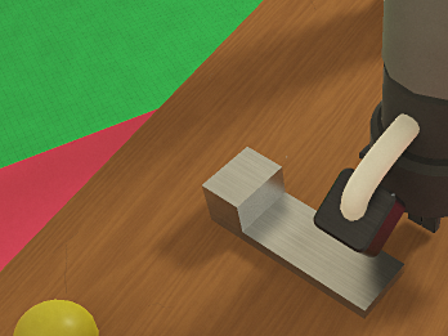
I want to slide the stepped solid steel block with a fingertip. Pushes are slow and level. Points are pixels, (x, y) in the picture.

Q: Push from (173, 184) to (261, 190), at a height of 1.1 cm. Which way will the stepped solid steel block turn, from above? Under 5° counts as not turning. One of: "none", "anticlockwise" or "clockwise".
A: clockwise
